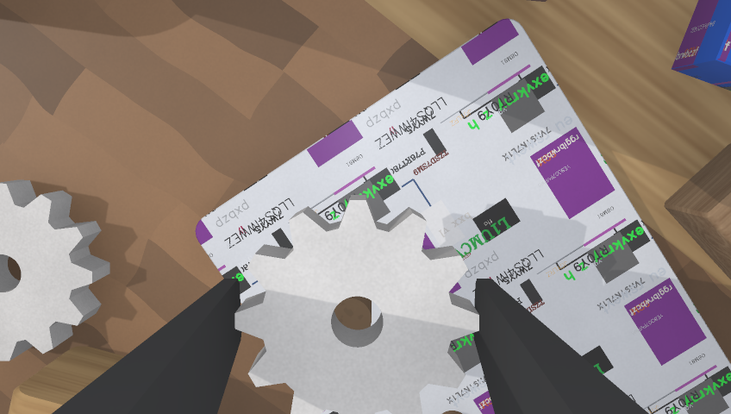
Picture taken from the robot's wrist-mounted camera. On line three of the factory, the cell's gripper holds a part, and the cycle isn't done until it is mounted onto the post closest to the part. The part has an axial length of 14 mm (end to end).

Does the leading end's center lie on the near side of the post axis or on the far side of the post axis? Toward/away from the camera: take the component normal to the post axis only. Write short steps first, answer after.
Leading end at [357, 306], post at [349, 319]
Gap along the axis ≈ 0.5 mm
Pushed straight on, it lands at [357, 305]
Its miss has a component of 14.6 px to the near side
Scale that way ≈ 4.03 px/mm
Offset = 14.6 / 4.03 = 3.6 mm
Answer: Near side

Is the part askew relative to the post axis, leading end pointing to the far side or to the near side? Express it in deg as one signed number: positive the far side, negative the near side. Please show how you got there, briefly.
Leading end at [357, 306]
10 mm back along its center line: [357, 317]
If it were straight, that would be at [357, 318]
The difference has a component of 0.5 px to the near side
At about 4.31 px/mm, that's 0.5 / 4.31 = 0.1 mm
Its back end leans asin(0.1 / 10) = 1° that way, so its leading end points to the far side
Answer: 1

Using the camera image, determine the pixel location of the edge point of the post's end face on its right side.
[371, 321]

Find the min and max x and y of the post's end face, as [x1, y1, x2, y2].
[327, 298, 371, 341]

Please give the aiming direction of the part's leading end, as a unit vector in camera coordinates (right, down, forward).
[0.00, -0.10, 0.99]

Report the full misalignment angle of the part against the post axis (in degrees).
1
